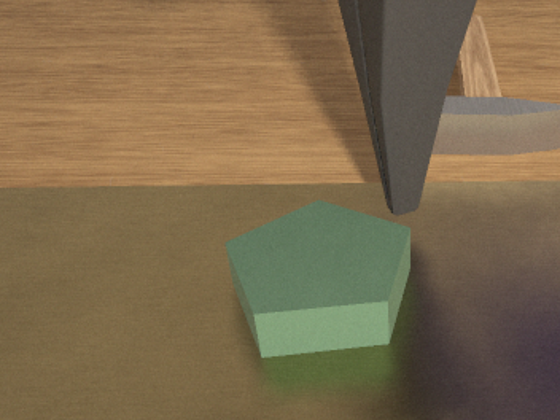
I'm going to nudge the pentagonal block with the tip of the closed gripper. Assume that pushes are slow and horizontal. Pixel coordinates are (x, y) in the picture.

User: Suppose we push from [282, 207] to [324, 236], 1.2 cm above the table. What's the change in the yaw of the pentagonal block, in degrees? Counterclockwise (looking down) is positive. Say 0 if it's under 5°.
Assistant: -17
